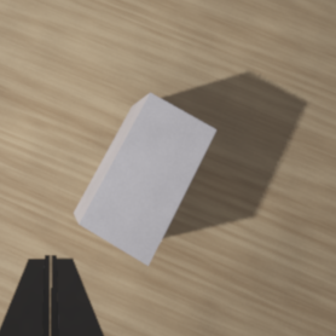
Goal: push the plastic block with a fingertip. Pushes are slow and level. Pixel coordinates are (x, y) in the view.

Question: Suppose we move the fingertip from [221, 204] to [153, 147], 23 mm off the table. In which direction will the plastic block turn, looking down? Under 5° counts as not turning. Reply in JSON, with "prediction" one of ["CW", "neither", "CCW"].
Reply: {"prediction": "CCW"}
